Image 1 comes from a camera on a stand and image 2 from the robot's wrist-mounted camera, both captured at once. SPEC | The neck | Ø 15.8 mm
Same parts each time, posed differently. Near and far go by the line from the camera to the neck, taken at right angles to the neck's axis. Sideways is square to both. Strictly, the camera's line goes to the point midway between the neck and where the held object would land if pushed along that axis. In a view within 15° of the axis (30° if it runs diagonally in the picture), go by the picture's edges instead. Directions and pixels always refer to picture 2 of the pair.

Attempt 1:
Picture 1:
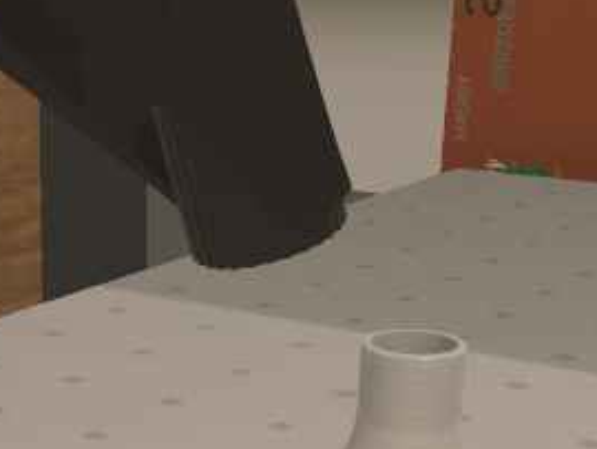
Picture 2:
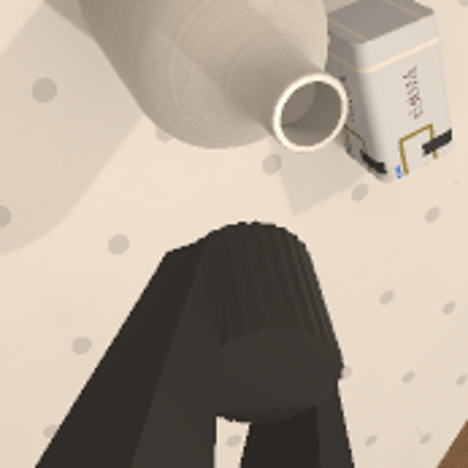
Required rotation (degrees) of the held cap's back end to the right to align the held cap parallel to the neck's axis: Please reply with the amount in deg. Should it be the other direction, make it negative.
+17
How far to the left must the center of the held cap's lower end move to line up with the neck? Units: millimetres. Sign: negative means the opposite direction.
-27.2
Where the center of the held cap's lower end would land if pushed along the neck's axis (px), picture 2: (204, 216)

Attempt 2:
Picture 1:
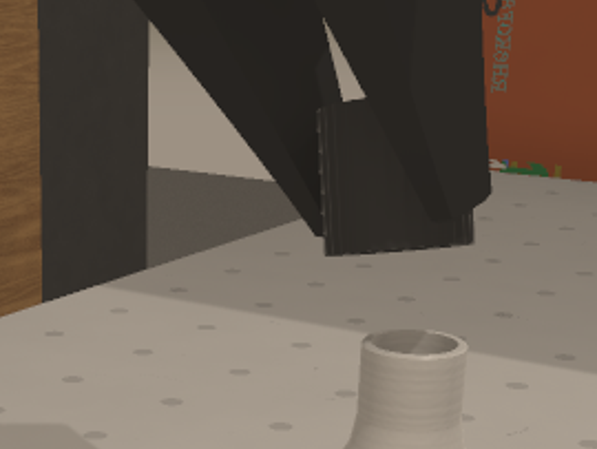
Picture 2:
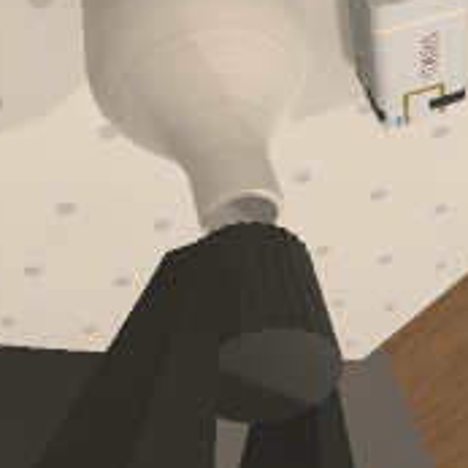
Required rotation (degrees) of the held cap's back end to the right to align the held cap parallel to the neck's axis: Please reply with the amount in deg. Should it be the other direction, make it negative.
+3
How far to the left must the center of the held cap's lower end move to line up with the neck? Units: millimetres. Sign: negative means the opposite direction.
-2.3
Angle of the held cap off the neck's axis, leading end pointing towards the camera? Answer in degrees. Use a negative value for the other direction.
-15
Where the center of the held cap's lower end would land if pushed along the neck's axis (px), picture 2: (227, 209)

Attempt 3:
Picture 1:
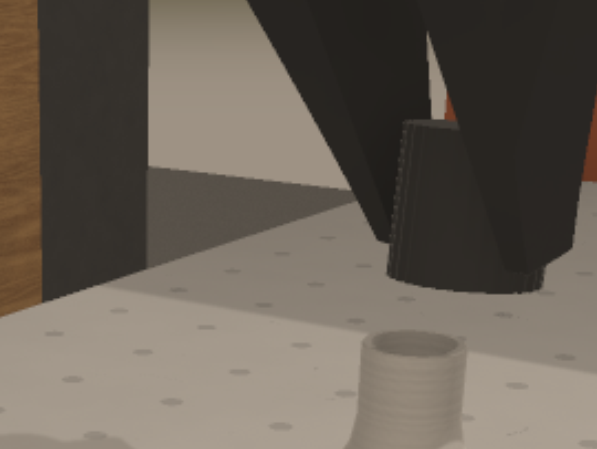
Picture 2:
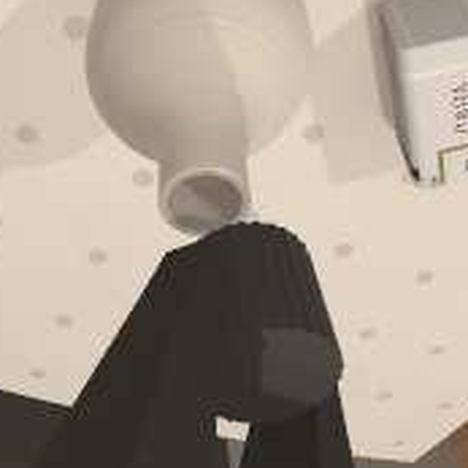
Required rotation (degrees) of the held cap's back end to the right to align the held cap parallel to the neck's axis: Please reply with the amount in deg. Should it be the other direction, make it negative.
-3
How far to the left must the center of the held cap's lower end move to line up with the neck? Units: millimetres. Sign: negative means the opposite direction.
+5.6
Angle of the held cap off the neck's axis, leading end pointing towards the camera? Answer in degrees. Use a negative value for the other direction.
-4
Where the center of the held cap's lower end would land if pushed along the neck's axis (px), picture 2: (239, 225)

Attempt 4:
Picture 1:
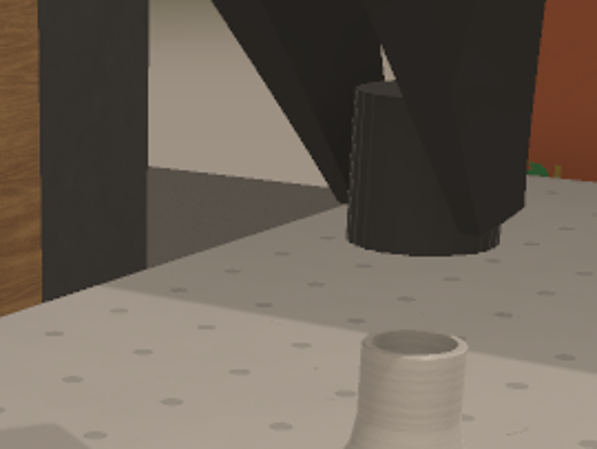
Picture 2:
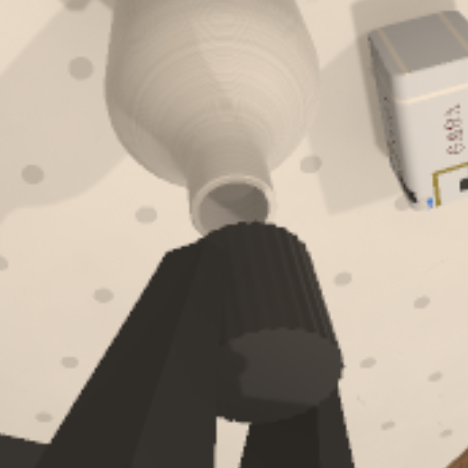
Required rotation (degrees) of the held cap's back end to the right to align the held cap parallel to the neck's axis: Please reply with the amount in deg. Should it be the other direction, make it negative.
0
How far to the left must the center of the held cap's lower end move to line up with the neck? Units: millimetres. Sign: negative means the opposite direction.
-0.1
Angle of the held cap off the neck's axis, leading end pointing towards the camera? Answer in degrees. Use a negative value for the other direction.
0
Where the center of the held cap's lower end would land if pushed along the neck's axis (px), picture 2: (233, 212)

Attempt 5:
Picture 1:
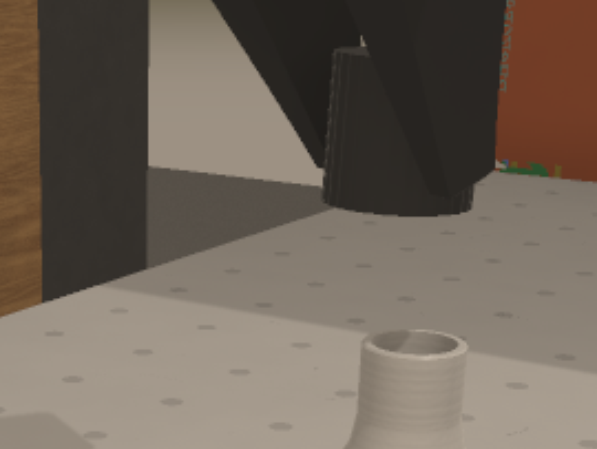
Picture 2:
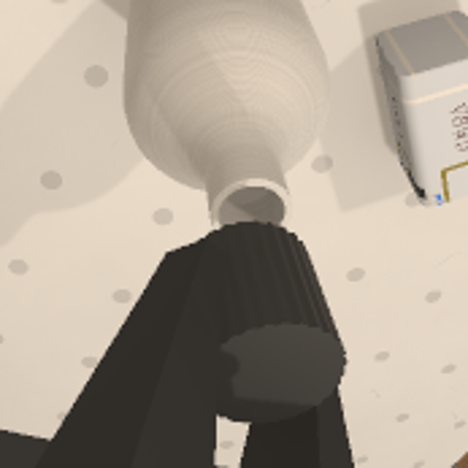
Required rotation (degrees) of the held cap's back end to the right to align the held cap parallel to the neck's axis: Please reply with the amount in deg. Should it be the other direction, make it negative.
-2
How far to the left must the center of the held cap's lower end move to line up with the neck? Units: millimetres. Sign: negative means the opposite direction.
-3.4
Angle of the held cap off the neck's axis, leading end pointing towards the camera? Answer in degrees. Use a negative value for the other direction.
-1
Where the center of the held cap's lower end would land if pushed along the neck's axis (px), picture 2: (229, 197)
